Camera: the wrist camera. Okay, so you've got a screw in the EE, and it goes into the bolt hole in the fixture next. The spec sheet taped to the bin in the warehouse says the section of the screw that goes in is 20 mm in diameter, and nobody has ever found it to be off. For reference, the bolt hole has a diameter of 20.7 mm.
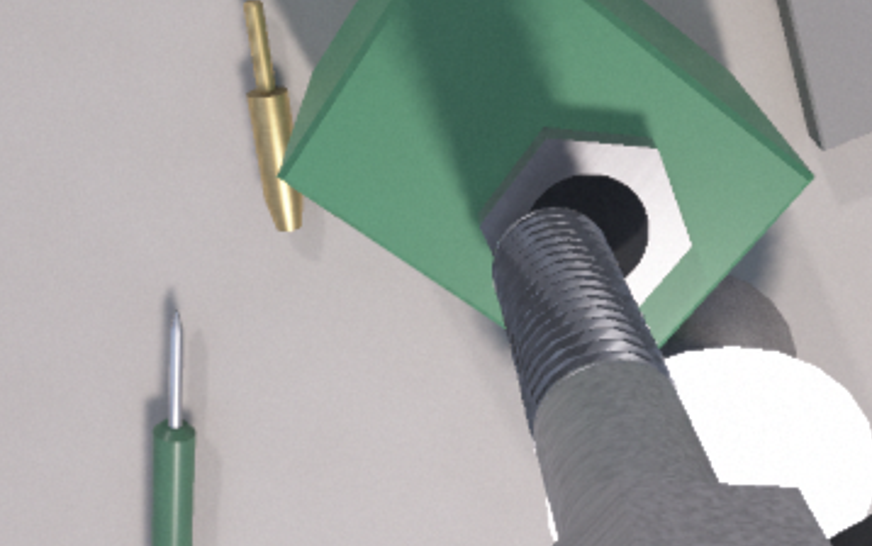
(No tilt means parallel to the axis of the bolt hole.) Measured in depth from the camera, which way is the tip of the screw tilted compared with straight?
Toward the camera
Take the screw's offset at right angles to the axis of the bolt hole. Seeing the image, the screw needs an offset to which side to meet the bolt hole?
The right
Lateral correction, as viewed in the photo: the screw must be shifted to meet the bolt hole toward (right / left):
Right
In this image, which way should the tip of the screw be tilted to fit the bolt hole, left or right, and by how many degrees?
Right, 3.2 degrees
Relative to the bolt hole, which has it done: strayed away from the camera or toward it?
away
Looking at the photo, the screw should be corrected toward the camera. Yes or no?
Yes
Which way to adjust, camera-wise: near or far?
Near.
